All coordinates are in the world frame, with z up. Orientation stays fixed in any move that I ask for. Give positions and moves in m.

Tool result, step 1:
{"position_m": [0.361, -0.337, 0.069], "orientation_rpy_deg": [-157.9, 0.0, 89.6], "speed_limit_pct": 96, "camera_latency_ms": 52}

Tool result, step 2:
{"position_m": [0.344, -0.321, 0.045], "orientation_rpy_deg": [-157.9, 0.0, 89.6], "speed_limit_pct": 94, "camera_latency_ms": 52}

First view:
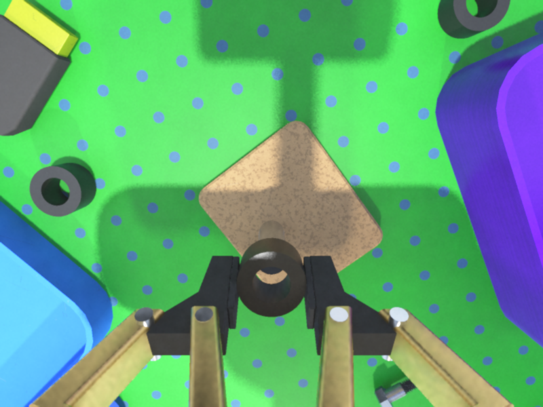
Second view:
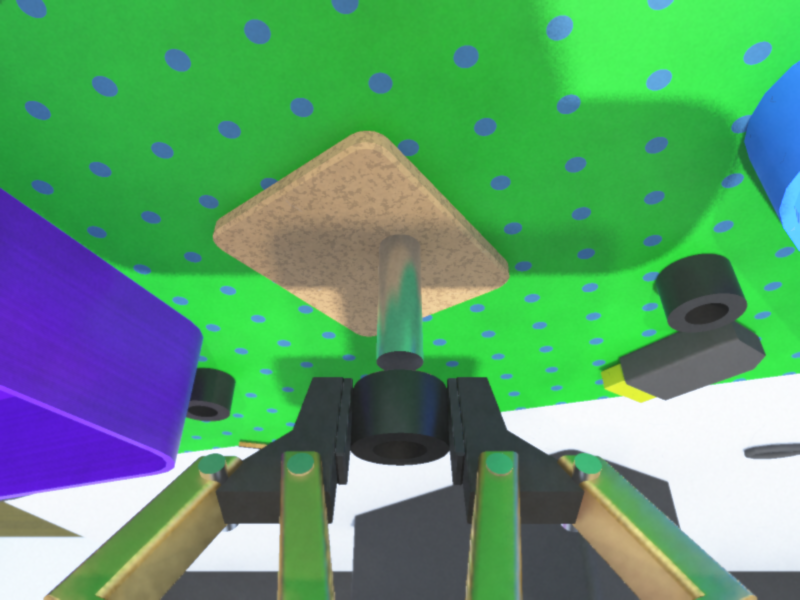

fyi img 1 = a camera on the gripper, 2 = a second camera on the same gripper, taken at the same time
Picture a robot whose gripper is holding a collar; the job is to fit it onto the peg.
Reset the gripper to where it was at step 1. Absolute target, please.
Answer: [0.361, -0.337, 0.069]
